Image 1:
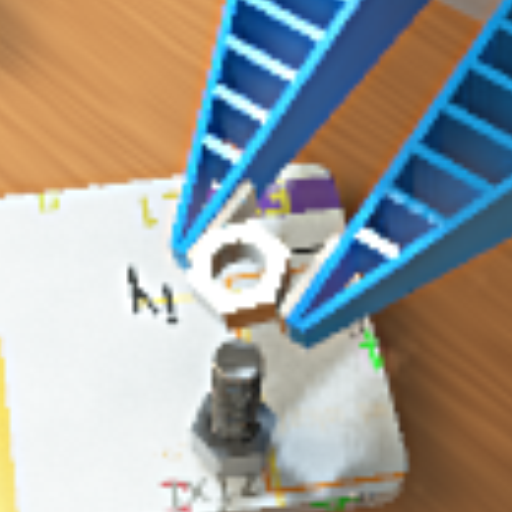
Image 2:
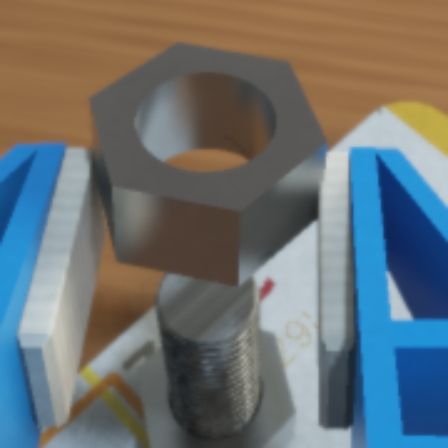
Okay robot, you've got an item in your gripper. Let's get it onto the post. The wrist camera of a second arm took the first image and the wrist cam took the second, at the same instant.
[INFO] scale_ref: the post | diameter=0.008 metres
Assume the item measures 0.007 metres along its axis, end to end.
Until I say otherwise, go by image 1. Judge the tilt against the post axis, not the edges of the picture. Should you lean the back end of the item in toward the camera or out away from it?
away
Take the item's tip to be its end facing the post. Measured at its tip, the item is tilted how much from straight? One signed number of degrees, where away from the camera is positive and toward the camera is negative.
+10°
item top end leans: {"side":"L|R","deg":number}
{"side":"L","deg":8}
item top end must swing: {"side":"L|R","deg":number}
{"side":"R","deg":8}
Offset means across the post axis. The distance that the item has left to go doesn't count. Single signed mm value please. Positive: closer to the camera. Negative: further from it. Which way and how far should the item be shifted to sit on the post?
1.3
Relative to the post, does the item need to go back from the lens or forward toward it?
Forward toward the lens, 1.3 mm.
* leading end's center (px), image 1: (243, 287)
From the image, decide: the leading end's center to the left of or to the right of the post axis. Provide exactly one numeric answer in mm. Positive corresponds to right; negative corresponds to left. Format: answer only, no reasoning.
0.2
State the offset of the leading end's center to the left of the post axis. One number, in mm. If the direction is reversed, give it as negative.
-0.2
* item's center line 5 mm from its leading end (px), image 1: (239, 271)
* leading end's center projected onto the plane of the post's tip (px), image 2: (214, 310)
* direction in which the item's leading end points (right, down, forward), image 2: [-0.05, 0.81, 0.58]
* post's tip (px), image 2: (207, 295)
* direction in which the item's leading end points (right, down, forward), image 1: [0.18, 0.41, 0.89]
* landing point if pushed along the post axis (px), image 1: (239, 351)
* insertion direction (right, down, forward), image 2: [-0.03, 0.67, 0.74]
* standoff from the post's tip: 16.9 mm
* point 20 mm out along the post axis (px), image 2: (196, 154)
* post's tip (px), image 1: (238, 358)
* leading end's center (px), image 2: (206, 197)
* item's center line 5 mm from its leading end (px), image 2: (206, 140)
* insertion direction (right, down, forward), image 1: [0.02, 0.55, 0.83]
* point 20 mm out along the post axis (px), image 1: (242, 282)
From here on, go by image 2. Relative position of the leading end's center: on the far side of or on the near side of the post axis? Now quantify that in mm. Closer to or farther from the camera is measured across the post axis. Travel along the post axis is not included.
1.2 mm to the near side
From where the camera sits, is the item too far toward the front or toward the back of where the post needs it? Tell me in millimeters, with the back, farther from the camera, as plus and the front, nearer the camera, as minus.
-1.2 mm
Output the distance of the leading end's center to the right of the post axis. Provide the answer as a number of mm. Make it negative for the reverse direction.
0.4
